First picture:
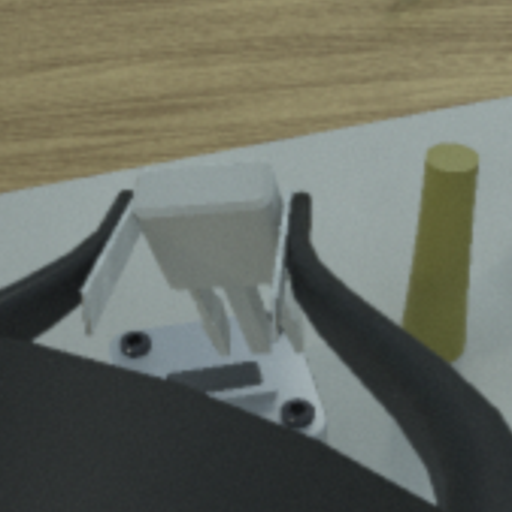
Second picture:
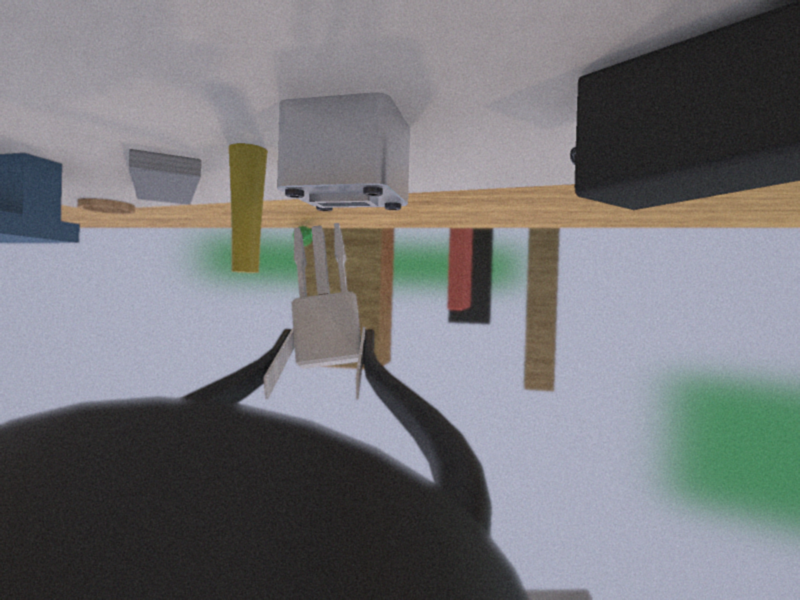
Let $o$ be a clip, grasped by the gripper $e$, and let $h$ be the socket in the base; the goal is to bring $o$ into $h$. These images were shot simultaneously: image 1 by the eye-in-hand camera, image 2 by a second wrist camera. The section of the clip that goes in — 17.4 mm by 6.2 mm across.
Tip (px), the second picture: (317, 229)
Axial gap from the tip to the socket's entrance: 8.7 mm

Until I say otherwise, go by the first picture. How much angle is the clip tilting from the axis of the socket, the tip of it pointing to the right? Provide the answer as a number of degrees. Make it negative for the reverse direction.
11
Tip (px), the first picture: (262, 340)

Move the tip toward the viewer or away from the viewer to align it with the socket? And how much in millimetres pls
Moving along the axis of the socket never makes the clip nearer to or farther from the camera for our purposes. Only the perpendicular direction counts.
Toward, 1.0 mm
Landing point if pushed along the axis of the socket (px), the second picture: (318, 204)
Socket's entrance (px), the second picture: (344, 204)
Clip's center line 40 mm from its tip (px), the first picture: (212, 216)

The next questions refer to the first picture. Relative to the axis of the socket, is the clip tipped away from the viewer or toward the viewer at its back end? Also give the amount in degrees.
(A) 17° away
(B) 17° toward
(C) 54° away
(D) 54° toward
B
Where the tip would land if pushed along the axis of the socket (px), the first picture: (263, 373)
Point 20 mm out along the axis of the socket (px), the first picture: (208, 300)
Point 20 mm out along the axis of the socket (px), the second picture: (342, 261)
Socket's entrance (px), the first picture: (214, 379)

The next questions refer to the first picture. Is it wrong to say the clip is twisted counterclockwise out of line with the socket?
Yes

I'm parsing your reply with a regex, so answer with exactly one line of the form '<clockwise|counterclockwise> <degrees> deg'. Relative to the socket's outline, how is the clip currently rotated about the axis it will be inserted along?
clockwise 16 deg
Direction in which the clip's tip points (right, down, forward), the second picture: [-0.13, -0.95, 0.29]
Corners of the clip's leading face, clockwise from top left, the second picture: (293, 227), (339, 222), (340, 230), (297, 235)
